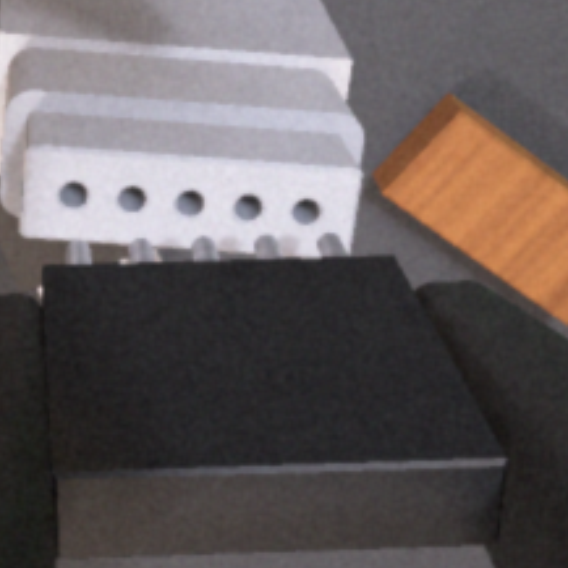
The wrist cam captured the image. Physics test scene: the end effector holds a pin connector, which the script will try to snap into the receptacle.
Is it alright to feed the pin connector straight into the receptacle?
No. Twist the pin connector 6° clockwise, as seen from its tail end. Then push it straight in.
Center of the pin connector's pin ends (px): (203, 247)
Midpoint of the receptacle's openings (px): (190, 205)
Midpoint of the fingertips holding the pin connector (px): (224, 337)
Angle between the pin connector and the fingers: 1°
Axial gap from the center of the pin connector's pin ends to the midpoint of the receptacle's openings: 8.3 mm
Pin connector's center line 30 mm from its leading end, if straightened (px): (264, 477)
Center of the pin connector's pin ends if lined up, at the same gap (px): (202, 249)
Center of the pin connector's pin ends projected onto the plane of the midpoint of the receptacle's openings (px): (191, 202)
